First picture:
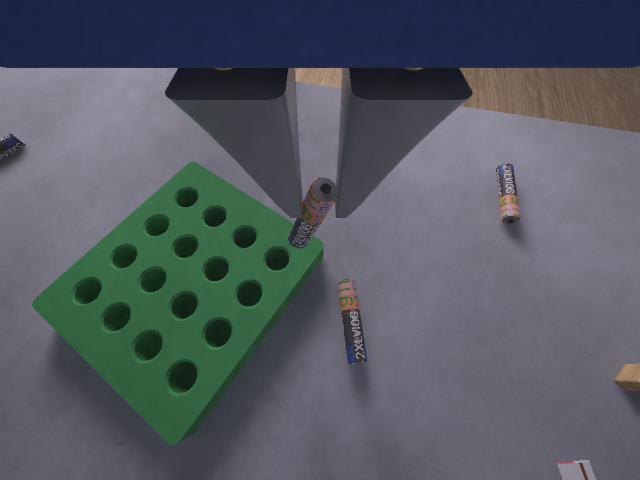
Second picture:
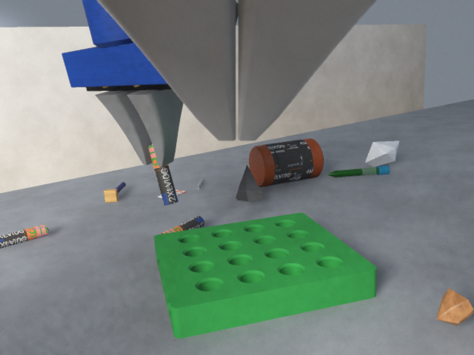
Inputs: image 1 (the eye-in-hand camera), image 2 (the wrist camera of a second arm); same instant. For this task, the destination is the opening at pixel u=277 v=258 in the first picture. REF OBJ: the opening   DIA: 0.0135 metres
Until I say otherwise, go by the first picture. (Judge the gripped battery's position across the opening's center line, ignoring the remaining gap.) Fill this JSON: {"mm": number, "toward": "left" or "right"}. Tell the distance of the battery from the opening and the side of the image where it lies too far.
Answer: {"mm": 13.5, "toward": "right"}
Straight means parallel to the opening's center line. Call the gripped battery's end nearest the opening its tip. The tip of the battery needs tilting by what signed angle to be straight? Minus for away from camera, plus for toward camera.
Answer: +6.0°
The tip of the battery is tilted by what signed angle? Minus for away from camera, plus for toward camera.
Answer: -6.0°
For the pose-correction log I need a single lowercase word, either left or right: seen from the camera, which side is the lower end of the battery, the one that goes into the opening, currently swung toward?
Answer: left
